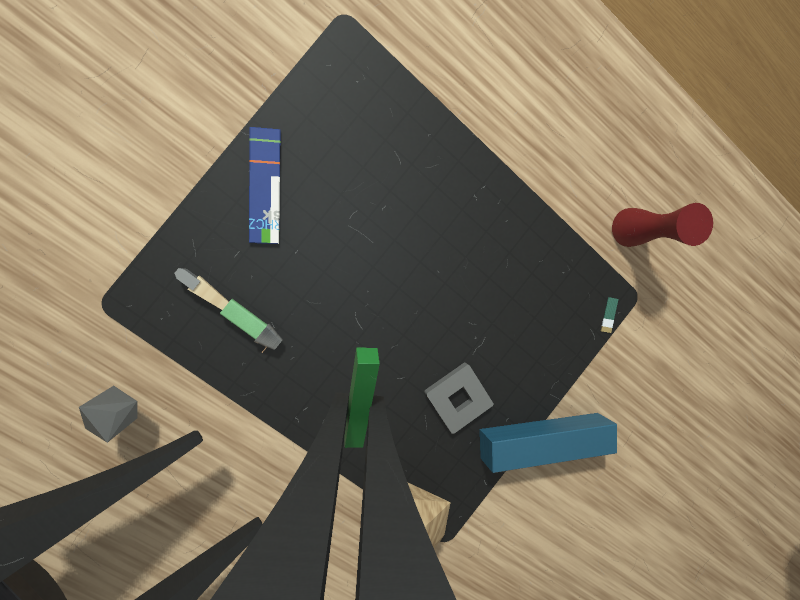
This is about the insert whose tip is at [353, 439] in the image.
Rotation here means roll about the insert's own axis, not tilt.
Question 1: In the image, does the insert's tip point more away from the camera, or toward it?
Away

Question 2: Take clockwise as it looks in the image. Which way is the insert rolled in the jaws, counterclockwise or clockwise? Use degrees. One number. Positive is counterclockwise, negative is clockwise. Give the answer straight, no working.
9
